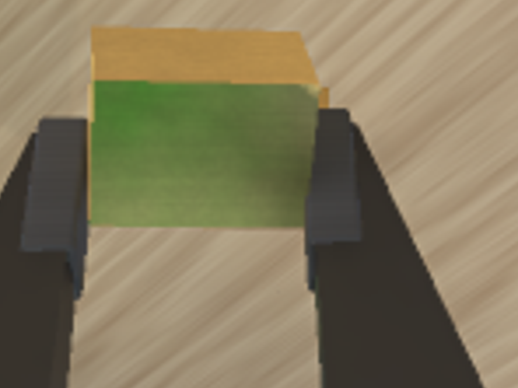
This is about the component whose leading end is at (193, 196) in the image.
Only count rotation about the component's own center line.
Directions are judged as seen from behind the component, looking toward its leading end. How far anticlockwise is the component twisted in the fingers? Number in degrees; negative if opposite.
6
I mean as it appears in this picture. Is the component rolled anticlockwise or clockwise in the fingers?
Anticlockwise
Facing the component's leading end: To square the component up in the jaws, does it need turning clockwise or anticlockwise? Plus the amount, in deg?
6° anticlockwise
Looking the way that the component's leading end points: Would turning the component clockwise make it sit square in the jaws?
Yes
